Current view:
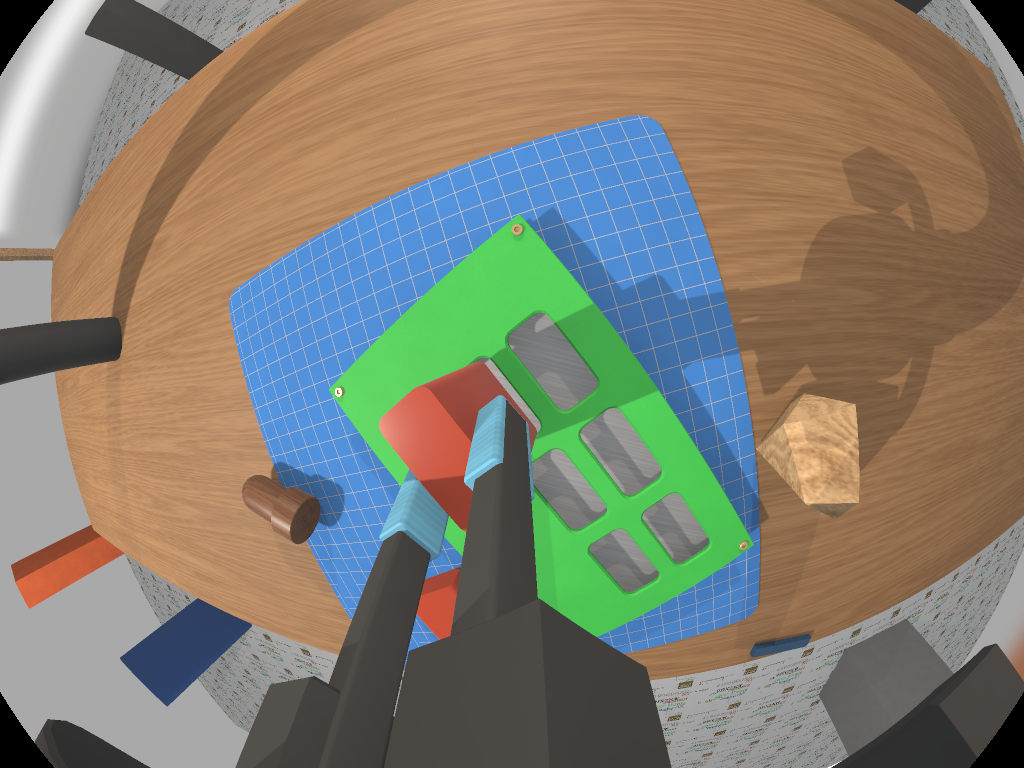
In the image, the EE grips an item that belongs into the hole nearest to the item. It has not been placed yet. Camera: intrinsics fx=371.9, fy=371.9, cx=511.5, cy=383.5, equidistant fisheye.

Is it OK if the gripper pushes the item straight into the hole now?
Yes. It's lined up and straight, so slide it straight in.
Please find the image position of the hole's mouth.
(496,405)
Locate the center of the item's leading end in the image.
(492,409)
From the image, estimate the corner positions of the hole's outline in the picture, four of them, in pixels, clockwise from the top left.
(449,382), (485,353), (544,428), (507,455)
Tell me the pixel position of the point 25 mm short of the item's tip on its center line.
(479,425)
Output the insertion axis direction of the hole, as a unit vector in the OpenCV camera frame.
[0.15, -0.15, 0.98]
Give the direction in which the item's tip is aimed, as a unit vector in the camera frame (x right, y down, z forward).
[0.15, -0.16, 0.98]
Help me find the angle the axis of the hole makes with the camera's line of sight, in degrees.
17
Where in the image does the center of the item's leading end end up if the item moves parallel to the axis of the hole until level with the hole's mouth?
(497,404)
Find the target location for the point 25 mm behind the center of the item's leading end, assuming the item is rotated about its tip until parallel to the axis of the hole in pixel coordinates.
(478,425)
